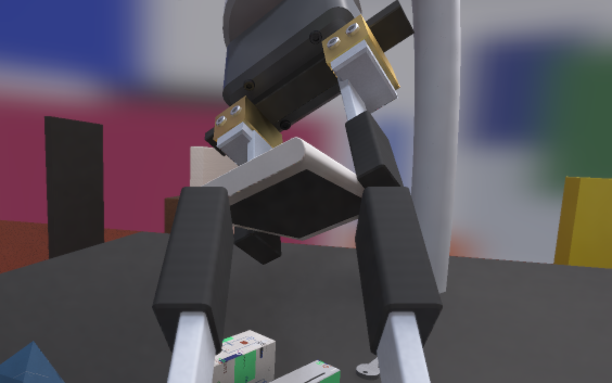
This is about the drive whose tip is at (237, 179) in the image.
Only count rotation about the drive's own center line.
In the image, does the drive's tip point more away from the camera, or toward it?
toward

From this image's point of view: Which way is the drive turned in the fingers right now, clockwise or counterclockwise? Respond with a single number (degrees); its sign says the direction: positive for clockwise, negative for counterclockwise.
4

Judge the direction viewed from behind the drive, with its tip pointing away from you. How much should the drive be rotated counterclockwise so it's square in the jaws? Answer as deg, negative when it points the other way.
-4
